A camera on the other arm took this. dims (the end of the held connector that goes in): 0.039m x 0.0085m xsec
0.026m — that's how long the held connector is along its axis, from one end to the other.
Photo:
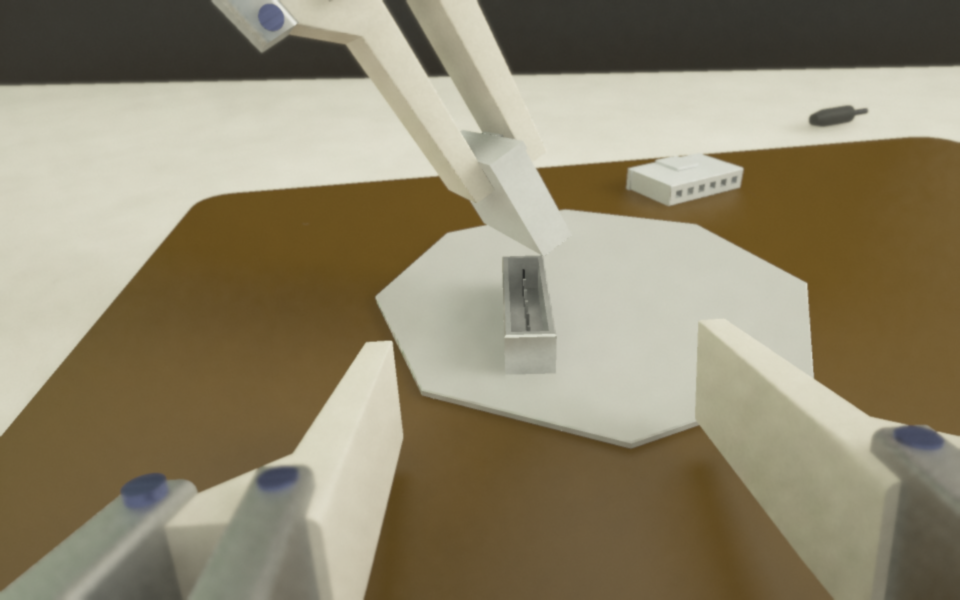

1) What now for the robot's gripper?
Swing the held connector's back end 27° to the right and 3° away from the viewer, pivoting on its bottom. Roll it 24° clockwise, as seen from its back end. Shift the held connector 6.4 mm toward the viewer. Then push it straight in.
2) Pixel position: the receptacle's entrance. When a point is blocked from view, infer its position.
(526, 290)
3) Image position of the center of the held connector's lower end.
(523, 229)
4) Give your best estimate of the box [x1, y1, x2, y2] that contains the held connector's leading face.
[484, 206, 572, 257]
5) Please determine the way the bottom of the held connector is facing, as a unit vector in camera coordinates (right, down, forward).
[0.50, 0.74, 0.46]
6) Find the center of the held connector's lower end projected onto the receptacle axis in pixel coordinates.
(525, 239)
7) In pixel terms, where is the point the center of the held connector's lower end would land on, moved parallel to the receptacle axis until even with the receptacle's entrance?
(524, 279)
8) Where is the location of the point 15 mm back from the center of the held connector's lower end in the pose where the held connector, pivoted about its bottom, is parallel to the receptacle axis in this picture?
(523, 173)
